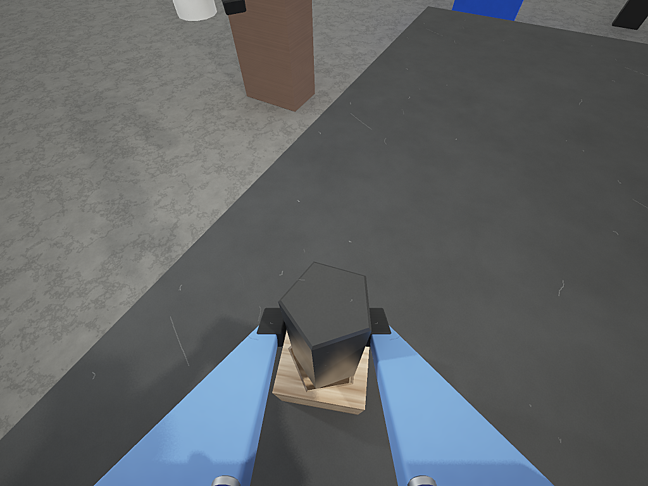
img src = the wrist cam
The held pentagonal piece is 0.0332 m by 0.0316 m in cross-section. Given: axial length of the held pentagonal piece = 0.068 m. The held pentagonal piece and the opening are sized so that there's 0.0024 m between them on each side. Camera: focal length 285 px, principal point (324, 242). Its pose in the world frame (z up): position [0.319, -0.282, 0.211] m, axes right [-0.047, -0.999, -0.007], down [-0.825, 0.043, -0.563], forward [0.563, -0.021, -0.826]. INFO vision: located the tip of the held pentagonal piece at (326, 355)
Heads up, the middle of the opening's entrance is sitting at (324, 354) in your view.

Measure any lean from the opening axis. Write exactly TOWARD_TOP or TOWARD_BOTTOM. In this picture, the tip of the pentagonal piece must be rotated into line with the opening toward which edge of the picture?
TOWARD_TOP
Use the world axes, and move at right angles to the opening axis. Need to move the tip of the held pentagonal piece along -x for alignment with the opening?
no
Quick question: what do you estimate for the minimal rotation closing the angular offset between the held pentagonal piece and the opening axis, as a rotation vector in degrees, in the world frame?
[-1, -2, 0]
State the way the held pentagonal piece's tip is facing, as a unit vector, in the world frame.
[-0.04, 0.01, -1.00]
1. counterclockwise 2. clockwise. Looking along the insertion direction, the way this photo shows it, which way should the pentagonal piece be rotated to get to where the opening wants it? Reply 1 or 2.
2
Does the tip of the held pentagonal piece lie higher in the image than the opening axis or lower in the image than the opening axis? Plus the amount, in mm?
lower, 3 mm
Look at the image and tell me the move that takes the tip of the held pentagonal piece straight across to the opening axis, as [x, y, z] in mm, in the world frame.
[2.8, 0.9, 0.0]
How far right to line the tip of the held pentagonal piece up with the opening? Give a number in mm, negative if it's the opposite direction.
-1
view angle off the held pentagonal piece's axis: 15 deg
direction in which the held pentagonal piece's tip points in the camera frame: [0.00, 0.60, 0.80]
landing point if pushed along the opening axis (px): (326, 359)
